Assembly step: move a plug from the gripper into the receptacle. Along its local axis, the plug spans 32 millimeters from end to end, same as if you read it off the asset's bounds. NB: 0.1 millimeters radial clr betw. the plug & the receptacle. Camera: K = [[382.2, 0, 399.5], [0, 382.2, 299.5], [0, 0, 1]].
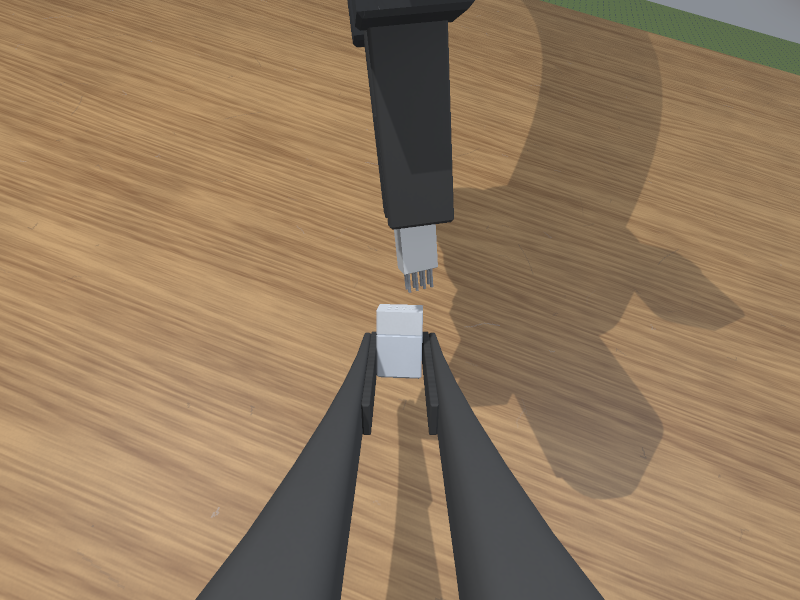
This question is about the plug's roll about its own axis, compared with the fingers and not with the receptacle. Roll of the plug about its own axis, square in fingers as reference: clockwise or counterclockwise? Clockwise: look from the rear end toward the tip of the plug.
counterclockwise
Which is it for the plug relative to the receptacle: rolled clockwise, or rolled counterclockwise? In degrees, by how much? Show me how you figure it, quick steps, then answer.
Across its tip, its midline runs from (407, 290) to (431, 285)
Matched to the receptacle, that would run from (406, 288) to (432, 287)
So it's rolled about 22° counterclockwise
Answer: 22° counterclockwise
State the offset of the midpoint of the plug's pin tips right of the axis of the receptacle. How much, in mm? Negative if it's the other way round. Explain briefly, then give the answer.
Tip at (419, 287), receptacle at (400, 308)
Gap along the axis ≈ 8.6 mm
Pushed straight in, it lands at (418, 313)
Its miss has a component of 18.3 px right
Scale that way ≈ 2.96 px/mm
Offset = 18.3 / 2.96 = 6.2 mm
Answer: 6.2
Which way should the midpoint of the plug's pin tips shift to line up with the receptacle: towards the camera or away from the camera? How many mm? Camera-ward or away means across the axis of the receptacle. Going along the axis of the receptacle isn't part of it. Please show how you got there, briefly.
Tip at (419, 287), receptacle at (400, 308)
Gap along the axis ≈ 8.6 mm
Pushed straight in, it lands at (418, 313)
Its miss has a component of 5.1 px towards the camera
Scale that way ≈ 0.76 px/mm
Offset = 5.1 / 0.76 = 6.7 mm
Answer: 6.7 mm away
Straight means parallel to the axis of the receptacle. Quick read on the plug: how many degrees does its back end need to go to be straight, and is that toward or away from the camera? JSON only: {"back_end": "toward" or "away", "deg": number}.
{"back_end": "away", "deg": 14}
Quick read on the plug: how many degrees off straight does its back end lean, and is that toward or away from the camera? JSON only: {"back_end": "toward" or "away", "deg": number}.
{"back_end": "toward", "deg": 14}
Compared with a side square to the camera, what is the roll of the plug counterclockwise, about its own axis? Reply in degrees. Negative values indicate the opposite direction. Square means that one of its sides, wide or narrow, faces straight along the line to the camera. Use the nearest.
20
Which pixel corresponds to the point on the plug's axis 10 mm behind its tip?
(417, 259)
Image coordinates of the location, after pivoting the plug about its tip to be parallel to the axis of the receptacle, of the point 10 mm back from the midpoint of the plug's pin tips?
(420, 257)
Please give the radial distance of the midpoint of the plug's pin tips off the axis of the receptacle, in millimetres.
9.2
